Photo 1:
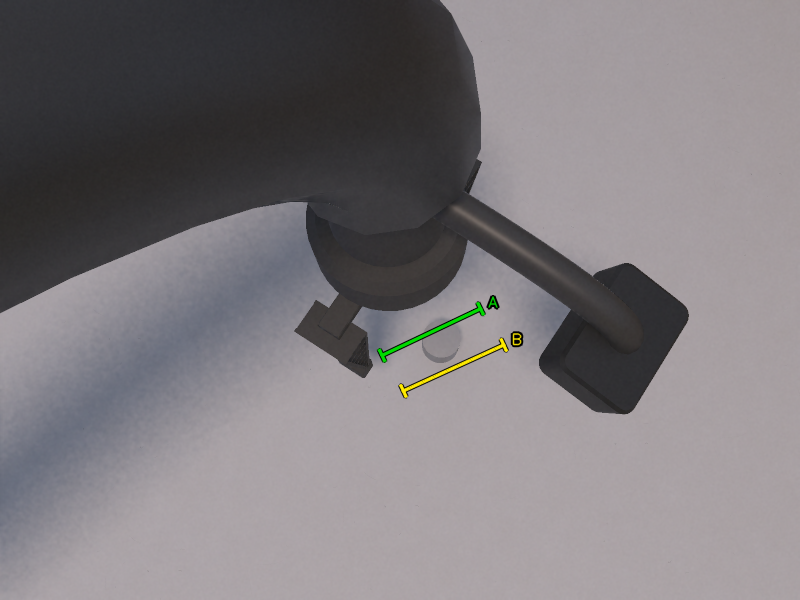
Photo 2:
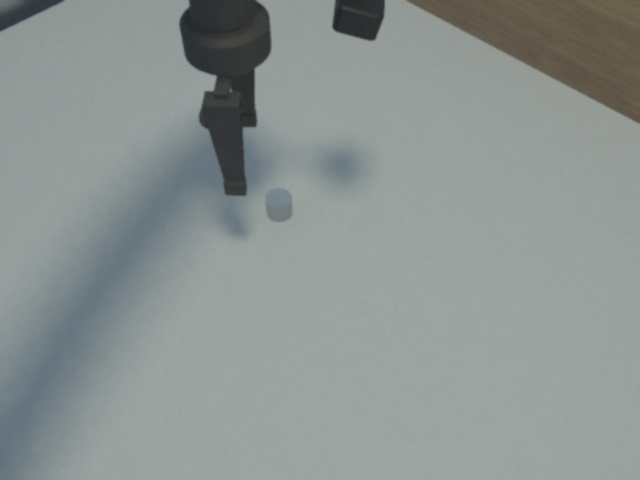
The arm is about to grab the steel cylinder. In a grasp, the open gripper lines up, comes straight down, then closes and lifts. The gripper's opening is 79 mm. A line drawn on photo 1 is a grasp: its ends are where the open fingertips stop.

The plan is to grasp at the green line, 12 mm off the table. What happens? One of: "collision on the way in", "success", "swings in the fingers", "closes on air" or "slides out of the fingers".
success
